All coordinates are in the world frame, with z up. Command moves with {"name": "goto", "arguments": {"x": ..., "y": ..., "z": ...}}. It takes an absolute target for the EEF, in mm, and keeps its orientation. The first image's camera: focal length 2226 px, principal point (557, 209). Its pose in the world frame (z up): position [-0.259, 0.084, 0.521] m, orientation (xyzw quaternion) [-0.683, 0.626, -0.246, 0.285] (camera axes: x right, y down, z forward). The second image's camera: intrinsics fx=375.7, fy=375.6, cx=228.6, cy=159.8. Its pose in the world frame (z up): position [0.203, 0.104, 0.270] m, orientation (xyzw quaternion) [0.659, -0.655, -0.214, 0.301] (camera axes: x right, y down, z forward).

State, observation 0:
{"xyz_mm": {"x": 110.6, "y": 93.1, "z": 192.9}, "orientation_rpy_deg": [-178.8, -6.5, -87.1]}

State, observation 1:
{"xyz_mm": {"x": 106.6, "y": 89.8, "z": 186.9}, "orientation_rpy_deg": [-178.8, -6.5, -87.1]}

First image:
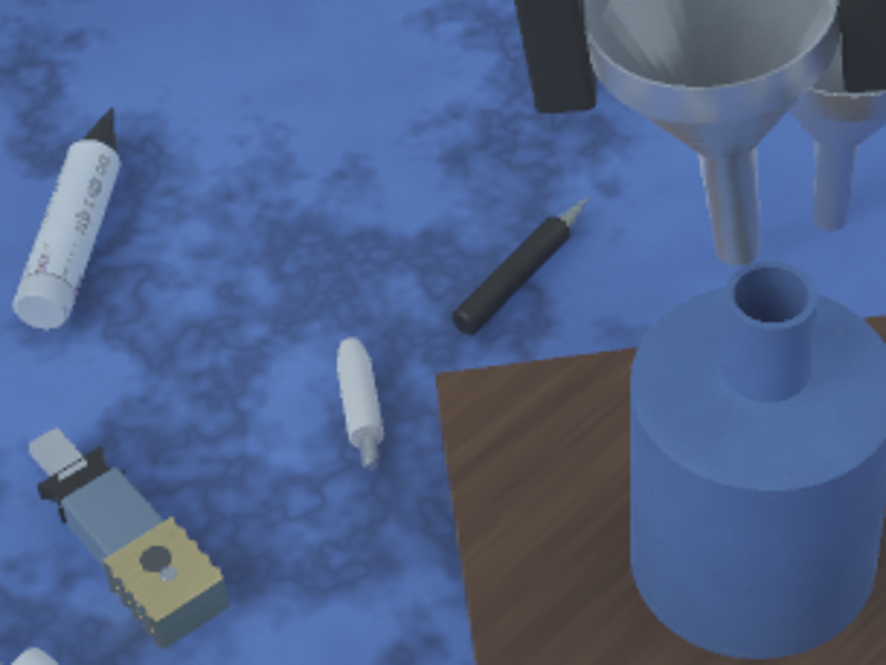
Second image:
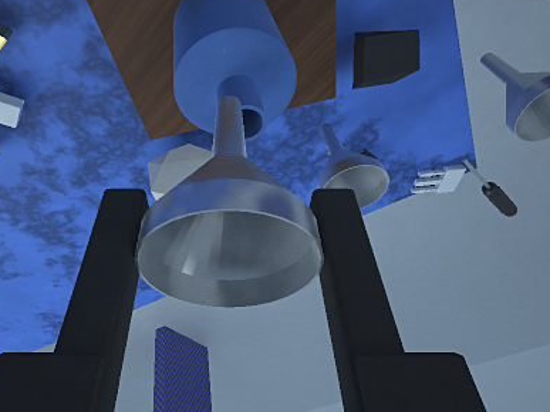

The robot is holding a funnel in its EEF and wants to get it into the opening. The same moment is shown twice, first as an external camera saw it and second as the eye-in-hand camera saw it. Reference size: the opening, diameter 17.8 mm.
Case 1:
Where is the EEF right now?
{"x": 106.6, "y": 89.8, "z": 186.9}

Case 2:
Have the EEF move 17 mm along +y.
{"name": "goto", "arguments": {"x": 106.6, "y": 106.8, "z": 186.9}}

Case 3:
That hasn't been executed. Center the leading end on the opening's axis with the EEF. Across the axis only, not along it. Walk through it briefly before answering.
Now at {"x": 106.6, "y": 89.8, "z": 186.9}
Move by {"x": -12.2, "y": -8.2, "z": 0.0}
x: 106.6 - 12.2 = 94.4
y: 89.8 - 8.2 = 81.6
z: 186.9 + 0.0 = 186.9
Answer: {"name": "goto", "arguments": {"x": 94.4, "y": 81.6, "z": 186.9}}

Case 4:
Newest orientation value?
[-178.8, -6.5, -87.1]
